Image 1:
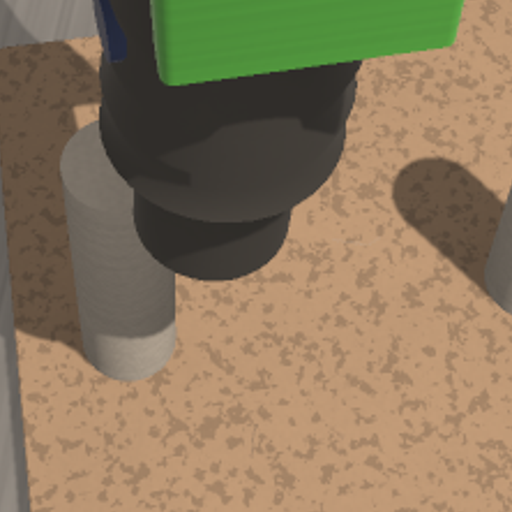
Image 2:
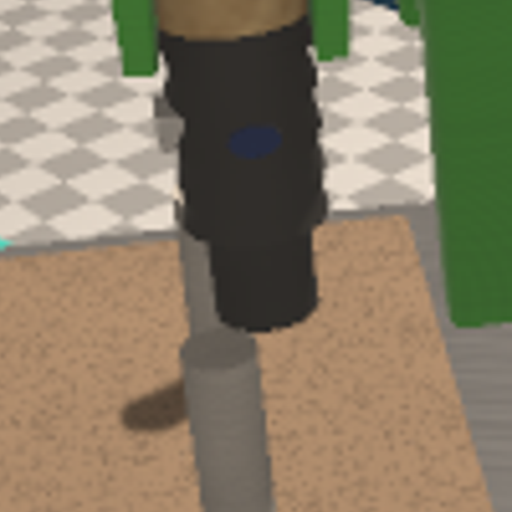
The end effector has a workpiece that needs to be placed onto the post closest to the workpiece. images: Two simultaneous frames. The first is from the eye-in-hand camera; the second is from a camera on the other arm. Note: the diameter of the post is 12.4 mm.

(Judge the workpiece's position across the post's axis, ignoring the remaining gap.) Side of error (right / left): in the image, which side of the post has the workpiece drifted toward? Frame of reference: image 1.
Right

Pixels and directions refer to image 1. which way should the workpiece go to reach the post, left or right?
left

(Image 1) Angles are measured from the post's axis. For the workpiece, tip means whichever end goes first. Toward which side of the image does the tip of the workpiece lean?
Left

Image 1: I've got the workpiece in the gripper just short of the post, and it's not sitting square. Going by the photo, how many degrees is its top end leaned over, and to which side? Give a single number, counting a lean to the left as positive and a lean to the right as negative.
-3°

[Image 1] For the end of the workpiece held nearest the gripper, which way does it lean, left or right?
right

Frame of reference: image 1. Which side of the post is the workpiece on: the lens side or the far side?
the lens side
